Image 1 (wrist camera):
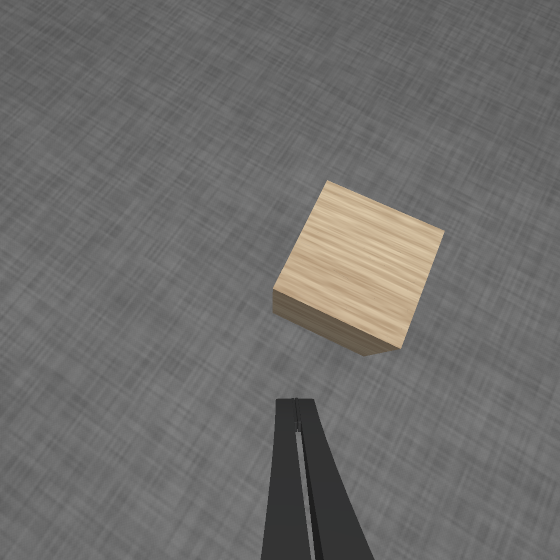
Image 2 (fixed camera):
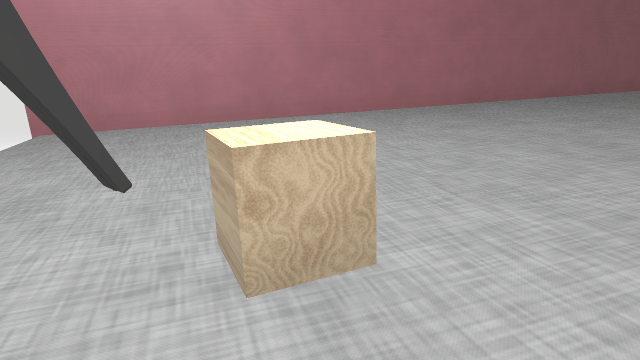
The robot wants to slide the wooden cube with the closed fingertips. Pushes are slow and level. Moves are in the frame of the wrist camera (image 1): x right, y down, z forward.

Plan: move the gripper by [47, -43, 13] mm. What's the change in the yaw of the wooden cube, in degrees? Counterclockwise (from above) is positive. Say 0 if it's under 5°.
35

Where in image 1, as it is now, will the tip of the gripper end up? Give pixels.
[396, 297]

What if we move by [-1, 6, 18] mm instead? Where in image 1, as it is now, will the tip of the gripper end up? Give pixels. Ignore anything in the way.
[290, 401]

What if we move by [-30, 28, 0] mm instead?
[223, 469]

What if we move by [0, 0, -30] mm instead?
[298, 433]
